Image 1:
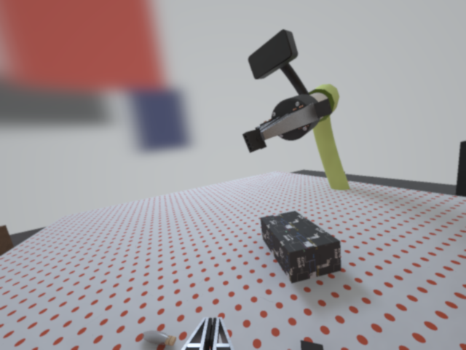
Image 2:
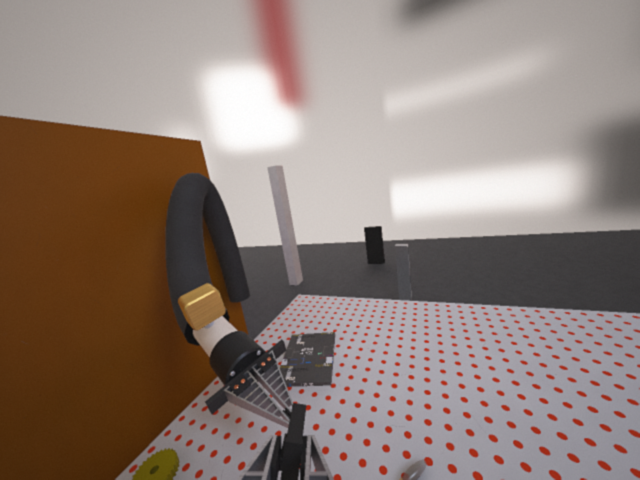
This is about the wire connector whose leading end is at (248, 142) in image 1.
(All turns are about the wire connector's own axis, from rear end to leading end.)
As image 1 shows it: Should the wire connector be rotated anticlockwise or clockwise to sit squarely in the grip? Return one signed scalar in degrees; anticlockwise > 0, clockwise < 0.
-6.5
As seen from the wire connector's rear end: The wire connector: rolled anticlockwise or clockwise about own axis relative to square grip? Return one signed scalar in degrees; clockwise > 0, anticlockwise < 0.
+6.5
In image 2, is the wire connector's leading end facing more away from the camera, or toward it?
Away
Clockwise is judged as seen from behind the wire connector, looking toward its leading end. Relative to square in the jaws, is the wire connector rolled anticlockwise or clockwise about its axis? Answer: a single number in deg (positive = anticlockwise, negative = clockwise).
-6.5
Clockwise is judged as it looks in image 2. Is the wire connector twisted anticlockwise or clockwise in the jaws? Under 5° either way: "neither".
Clockwise
